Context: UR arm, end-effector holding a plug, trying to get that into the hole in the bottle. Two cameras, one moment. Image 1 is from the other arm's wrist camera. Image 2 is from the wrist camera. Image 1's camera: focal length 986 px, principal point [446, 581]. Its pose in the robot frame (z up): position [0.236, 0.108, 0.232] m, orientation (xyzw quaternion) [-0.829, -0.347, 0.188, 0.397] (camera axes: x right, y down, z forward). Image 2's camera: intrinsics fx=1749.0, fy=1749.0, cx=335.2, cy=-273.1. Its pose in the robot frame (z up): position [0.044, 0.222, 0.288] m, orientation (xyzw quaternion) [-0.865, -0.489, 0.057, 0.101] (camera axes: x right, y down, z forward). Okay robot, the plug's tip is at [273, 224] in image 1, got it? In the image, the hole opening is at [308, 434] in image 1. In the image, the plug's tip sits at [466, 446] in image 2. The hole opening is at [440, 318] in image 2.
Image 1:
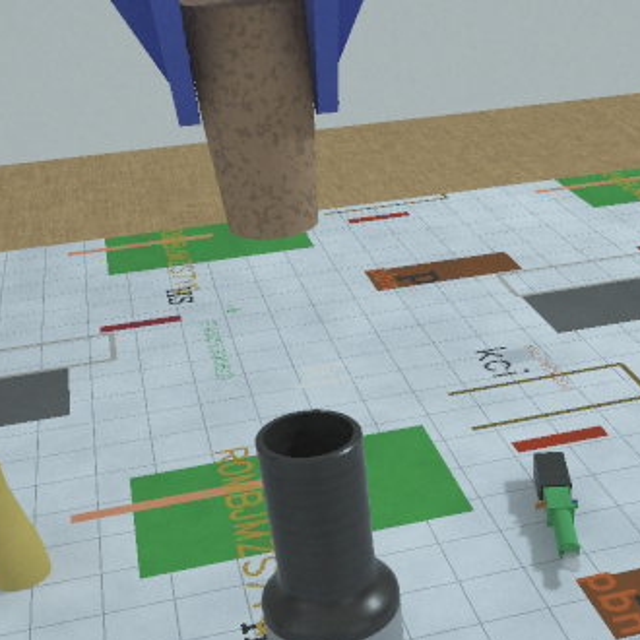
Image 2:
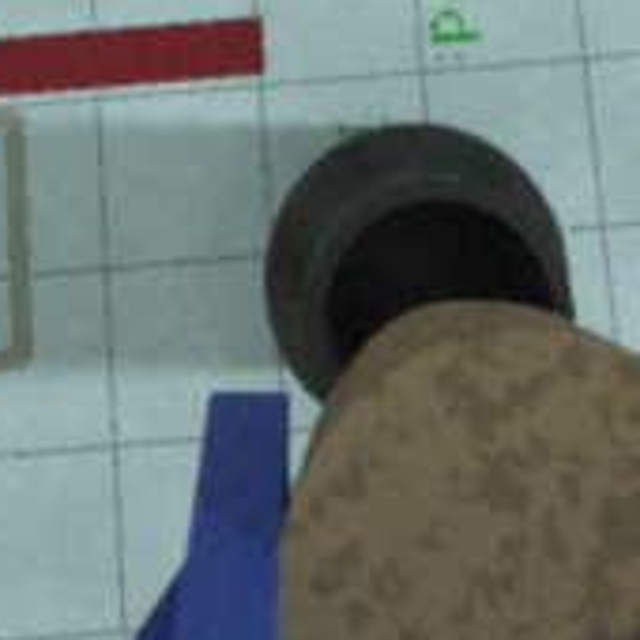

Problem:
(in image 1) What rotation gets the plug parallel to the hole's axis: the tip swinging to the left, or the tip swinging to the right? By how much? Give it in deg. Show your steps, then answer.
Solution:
Tip at [273, 224]
30 mm back along its center line: [250, 58]
If it were straight, that would be at [250, 58]
The difference has a component of 0.0 px to the left
At about 5.51 px/mm, that's 0.0 / 5.51 = 0.0 mm
Its rear end leans asin(0.0 / 30) = 0° that way
Answer: 0 deg
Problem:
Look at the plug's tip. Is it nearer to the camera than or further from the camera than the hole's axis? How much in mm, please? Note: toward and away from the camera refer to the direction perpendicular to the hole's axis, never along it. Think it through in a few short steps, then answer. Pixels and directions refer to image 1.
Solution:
Tip at [273, 224], hole at [308, 434]
Gap along the axis ≈ 50.1 mm
Pushed straight in, it lands at [304, 441]
Its miss has a component of 6.7 px nearer to the camera
Scale that way ≈ 2.09 px/mm
Offset = 6.7 / 2.09 = 3.2 mm
Answer: Nearer, 3.2 mm
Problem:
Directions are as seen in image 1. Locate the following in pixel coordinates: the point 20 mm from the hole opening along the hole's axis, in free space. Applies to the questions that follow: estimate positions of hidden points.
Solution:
[297, 355]
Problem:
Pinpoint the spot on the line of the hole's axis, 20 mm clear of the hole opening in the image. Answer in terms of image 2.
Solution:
[454, 342]
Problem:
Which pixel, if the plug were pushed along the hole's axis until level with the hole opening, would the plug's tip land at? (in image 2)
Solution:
[427, 354]
